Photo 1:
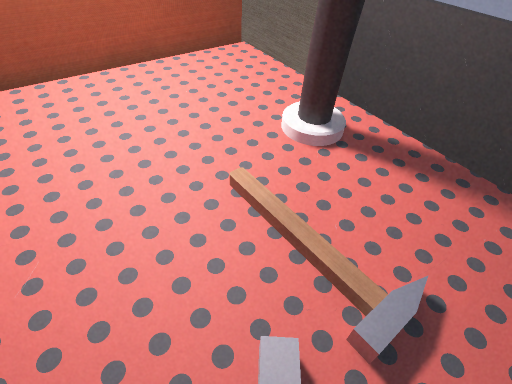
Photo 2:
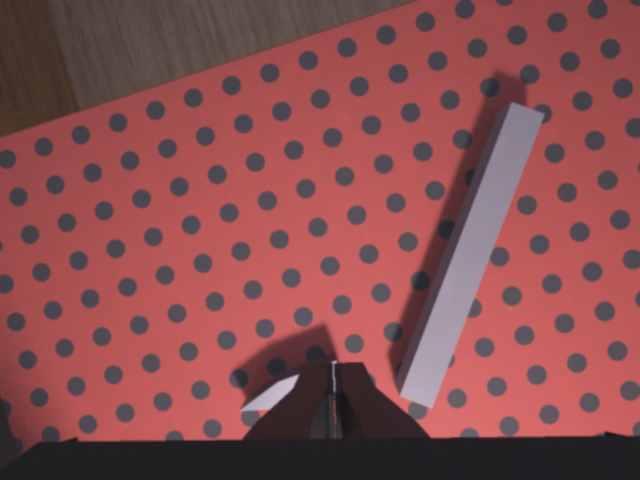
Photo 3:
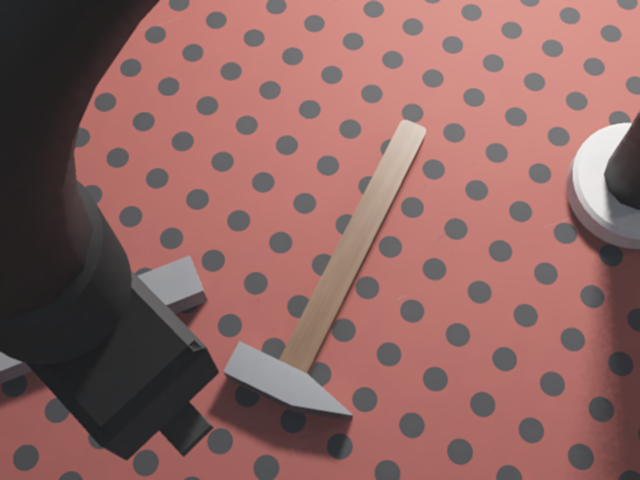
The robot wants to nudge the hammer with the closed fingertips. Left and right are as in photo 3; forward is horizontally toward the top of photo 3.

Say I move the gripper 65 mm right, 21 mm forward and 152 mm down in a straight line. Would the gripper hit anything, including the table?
Yes
